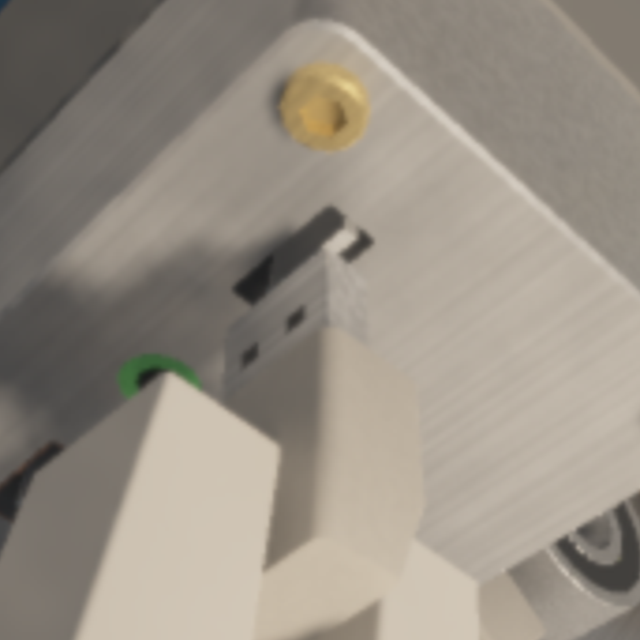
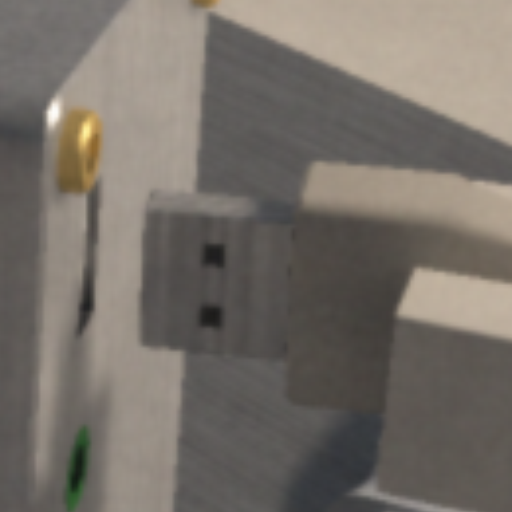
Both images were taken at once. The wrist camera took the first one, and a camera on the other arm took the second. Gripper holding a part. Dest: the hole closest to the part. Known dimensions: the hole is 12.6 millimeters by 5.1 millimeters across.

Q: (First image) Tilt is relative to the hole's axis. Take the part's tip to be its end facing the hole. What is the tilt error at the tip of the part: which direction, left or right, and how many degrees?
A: Left, 5°
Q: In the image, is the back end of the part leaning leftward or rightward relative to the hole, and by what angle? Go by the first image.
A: Rightward, 5°
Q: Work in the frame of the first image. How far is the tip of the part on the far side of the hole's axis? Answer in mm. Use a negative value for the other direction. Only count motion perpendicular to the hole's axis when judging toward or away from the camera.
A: 0.0
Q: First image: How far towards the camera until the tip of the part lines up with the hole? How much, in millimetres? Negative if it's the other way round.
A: 0.0
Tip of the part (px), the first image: (295, 302)
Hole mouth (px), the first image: (302, 265)
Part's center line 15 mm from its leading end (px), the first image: (293, 442)
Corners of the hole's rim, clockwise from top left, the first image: (228, 289), (329, 202), (377, 241), (276, 324)
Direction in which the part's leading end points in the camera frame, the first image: [-0.09, -0.78, 0.62]
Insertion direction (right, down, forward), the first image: [-0.01, -0.76, 0.65]
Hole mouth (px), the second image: (89, 257)
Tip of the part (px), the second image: (145, 267)
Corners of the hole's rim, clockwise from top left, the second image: (101, 173), (93, 315), (76, 341), (84, 197)
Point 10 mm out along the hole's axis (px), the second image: (210, 277)
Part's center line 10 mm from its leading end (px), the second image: (270, 279)
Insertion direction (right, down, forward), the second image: [-0.95, -0.14, 0.26]
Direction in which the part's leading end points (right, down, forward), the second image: [-0.98, -0.08, 0.20]
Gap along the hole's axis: 4.7 mm
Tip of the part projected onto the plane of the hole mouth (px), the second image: (88, 258)
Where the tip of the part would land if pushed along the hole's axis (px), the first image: (300, 265)
